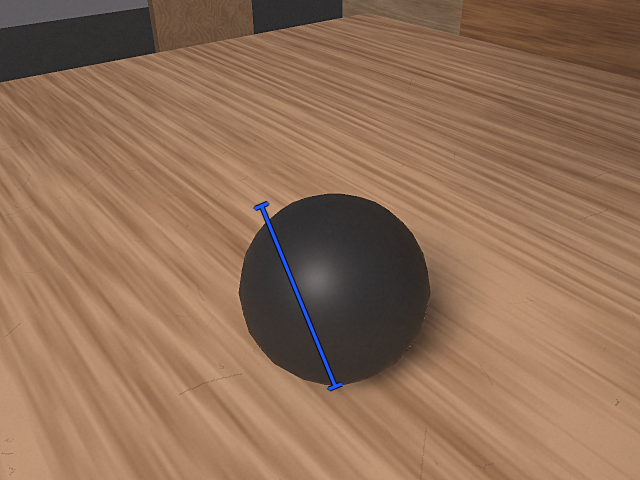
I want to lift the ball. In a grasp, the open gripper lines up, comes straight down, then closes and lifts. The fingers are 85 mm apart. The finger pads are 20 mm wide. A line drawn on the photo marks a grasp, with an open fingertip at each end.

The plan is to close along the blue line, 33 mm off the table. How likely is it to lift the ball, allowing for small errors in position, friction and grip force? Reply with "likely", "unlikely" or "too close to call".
likely
